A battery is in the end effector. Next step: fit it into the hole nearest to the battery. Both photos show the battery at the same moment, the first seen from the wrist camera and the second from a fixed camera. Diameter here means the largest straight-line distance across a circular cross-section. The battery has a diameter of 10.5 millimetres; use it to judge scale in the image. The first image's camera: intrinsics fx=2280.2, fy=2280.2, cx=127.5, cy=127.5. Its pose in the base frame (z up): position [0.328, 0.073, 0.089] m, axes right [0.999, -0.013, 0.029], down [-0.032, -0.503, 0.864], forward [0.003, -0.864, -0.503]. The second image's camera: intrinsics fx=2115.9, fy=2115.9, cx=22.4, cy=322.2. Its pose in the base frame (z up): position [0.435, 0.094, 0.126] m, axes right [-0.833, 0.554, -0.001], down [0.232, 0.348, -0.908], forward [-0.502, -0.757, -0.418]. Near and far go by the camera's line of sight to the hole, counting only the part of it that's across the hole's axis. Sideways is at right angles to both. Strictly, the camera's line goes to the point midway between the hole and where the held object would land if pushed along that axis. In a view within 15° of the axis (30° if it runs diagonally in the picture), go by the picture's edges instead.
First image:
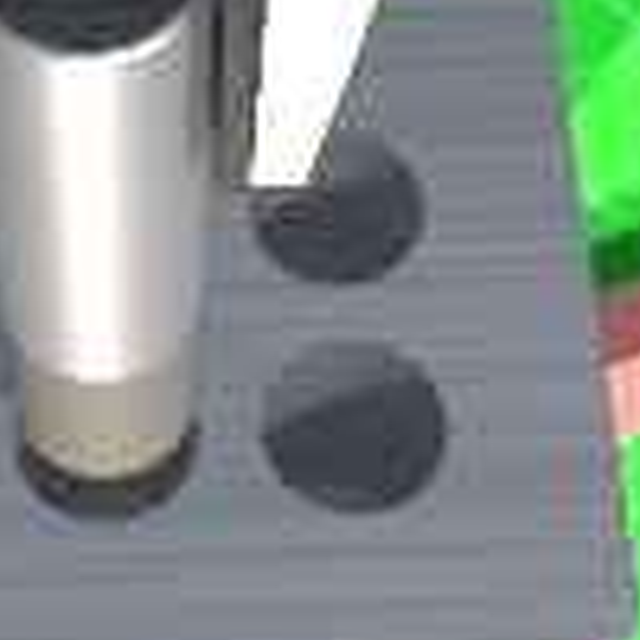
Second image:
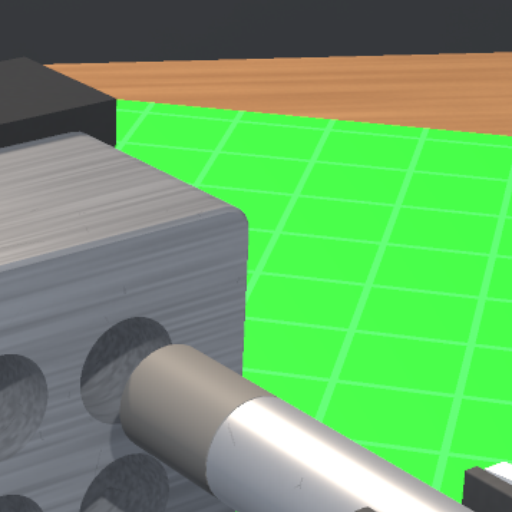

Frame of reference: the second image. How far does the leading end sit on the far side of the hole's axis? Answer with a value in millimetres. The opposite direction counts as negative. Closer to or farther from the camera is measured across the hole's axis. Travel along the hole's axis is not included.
0.0

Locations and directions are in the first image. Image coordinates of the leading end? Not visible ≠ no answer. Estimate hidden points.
x=104, y=392

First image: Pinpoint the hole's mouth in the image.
x=105, y=433

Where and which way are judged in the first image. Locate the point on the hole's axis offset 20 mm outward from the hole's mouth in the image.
x=96, y=282

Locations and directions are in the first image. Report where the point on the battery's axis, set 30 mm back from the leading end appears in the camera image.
x=92, y=125

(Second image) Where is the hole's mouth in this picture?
x=127, y=370

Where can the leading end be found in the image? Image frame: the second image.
x=162, y=395

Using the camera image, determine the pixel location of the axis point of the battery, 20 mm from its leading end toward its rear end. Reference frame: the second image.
x=302, y=482

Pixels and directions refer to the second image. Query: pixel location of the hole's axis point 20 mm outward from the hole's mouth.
x=261, y=453

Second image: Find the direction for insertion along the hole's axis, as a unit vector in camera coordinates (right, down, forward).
[-0.55, -0.35, 0.76]

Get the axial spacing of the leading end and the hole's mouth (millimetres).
5.8 mm

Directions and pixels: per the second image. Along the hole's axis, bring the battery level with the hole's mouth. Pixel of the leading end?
x=126, y=372

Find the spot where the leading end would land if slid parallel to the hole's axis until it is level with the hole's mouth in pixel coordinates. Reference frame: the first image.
x=107, y=431
